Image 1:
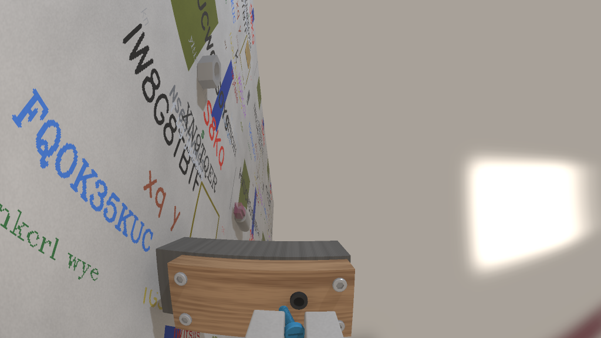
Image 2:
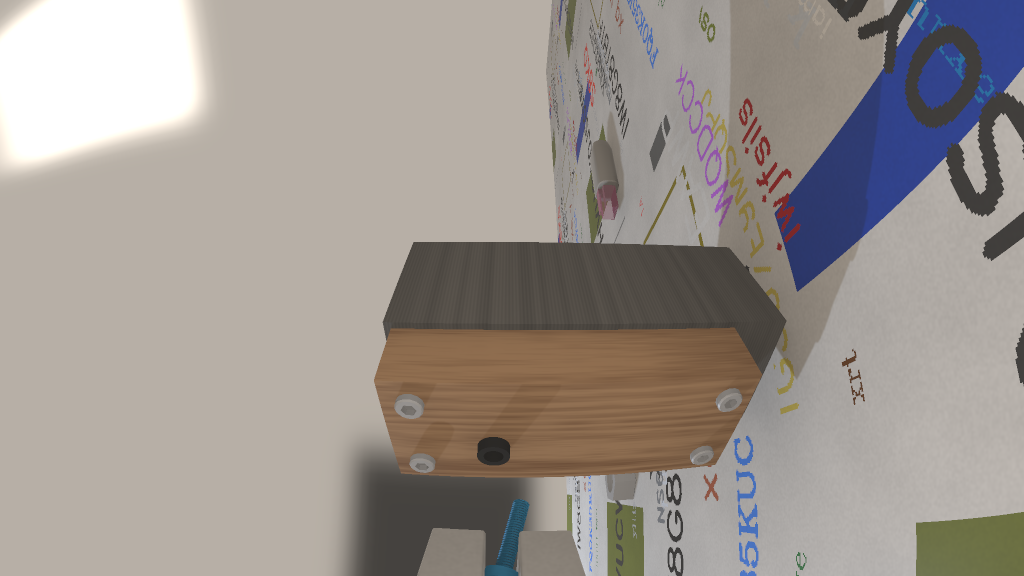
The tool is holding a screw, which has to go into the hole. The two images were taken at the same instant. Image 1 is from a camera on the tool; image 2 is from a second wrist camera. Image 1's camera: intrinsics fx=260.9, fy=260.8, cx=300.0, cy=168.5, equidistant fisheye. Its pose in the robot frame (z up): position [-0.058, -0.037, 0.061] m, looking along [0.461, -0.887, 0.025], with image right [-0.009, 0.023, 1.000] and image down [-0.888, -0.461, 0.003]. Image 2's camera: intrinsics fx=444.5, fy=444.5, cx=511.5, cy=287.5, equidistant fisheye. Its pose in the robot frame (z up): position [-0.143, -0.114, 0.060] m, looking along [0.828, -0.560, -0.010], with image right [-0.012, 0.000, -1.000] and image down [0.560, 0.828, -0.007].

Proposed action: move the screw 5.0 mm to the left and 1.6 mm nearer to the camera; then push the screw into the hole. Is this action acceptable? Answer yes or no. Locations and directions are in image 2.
No. Swing the screw's tail end 13.5 degrees to the right, pivoting on its tip. Then make that move, and guide it straight in.
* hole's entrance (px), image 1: [298, 302]
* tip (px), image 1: [283, 309]
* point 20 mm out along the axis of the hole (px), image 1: [300, 330]
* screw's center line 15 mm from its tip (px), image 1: [294, 333]
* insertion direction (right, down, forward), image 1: [-0.02, 0.08, 1.00]
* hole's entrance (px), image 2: [493, 456]
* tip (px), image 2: [521, 503]
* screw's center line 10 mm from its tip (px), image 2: [508, 552]
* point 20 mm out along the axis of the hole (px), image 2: [491, 554]
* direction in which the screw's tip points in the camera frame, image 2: [0.23, -0.52, 0.82]
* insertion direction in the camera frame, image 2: [-0.01, -0.55, 0.84]
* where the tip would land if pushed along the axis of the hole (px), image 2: [520, 461]
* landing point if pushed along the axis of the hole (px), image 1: [284, 298]
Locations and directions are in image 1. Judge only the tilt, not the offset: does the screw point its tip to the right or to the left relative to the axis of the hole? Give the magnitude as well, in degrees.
left, 13.5 degrees
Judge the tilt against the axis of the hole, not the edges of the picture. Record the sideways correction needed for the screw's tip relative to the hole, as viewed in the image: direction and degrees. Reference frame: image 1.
Right, 13.5°
